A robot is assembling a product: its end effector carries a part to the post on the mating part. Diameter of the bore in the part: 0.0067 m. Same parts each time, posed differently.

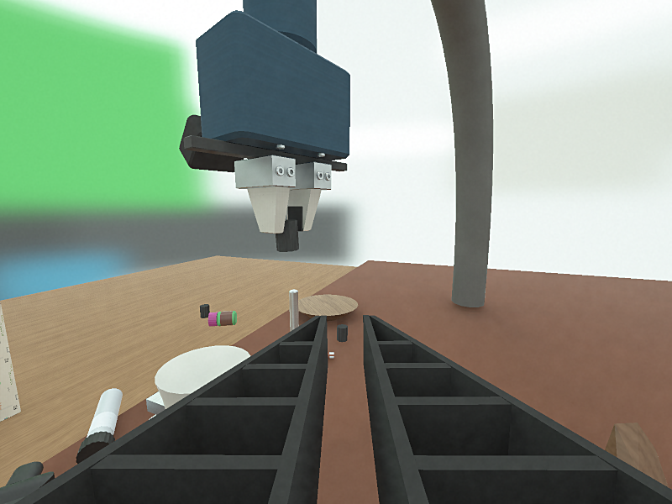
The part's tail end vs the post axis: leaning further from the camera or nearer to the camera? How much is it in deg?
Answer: nearer, 2 deg
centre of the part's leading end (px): (288, 249)
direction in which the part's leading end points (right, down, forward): [0.05, 0.98, 0.20]
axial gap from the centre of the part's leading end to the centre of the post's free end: 30 mm

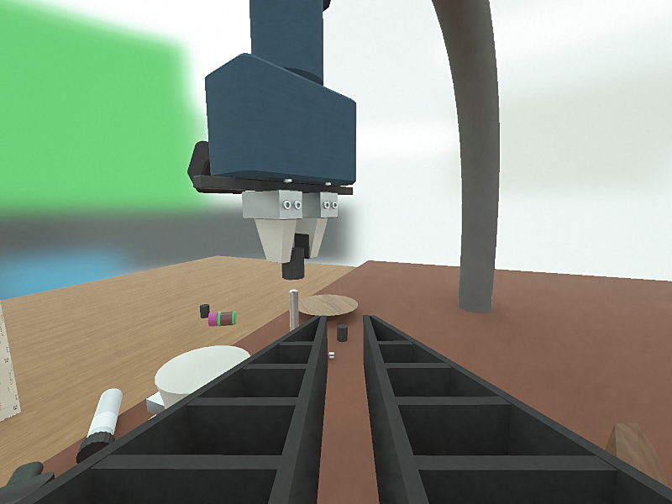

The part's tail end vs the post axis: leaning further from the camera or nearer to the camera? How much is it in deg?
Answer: 0 deg
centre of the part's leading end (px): (293, 277)
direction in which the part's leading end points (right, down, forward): [0.00, 0.99, 0.15]
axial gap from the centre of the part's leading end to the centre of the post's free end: 11 mm

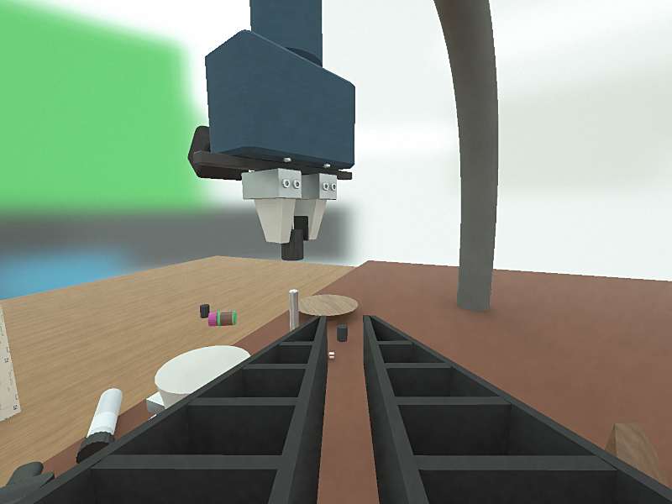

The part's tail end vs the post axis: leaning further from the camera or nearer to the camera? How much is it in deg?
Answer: 0 deg
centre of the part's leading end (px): (292, 258)
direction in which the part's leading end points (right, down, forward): [0.00, 0.99, 0.15]
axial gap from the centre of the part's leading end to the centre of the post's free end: 23 mm
